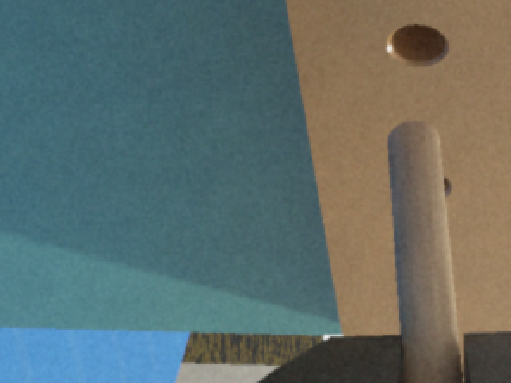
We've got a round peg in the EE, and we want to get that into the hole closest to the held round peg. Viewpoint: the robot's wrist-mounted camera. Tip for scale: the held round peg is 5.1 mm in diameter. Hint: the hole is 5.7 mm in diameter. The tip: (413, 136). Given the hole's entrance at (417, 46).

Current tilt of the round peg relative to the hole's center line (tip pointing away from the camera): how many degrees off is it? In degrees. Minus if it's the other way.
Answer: 9
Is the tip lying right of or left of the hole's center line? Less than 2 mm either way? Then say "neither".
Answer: neither
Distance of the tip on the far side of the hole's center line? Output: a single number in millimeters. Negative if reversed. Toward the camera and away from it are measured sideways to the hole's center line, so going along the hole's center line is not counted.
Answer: 1
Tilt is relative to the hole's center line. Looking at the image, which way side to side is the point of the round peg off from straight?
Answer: Left
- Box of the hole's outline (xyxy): [390, 27, 445, 64]
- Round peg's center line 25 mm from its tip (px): (429, 338)
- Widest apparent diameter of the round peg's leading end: 42 px
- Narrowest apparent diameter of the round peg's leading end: 30 px
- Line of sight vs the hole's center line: 49°
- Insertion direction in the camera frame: [0.04, -0.89, 0.46]
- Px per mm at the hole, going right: 9.8
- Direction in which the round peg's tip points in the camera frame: [-0.07, -0.81, 0.59]
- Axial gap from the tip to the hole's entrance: 11 mm
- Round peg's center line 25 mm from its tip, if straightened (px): (400, 360)
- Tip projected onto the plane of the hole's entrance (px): (418, 49)
